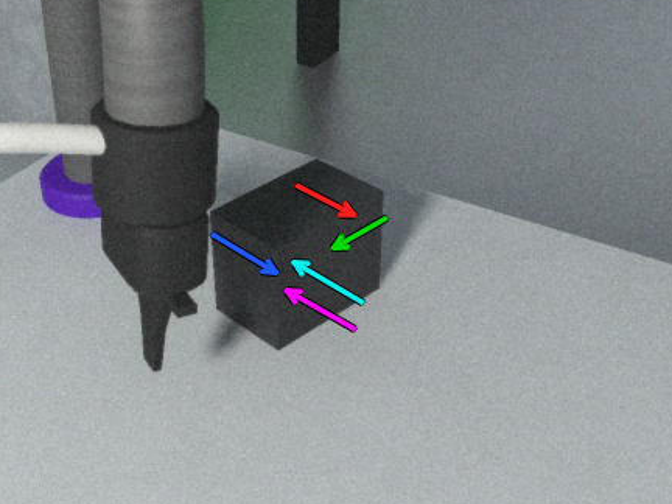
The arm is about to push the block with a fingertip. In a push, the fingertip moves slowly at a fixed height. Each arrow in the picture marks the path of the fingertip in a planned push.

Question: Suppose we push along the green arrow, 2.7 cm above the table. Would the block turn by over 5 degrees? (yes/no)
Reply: no

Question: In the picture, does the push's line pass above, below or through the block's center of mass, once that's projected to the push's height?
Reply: Through it

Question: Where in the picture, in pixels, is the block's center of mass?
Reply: (297, 251)

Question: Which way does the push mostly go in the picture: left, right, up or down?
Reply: left

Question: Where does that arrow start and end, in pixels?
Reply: From (385, 218) to (333, 248)
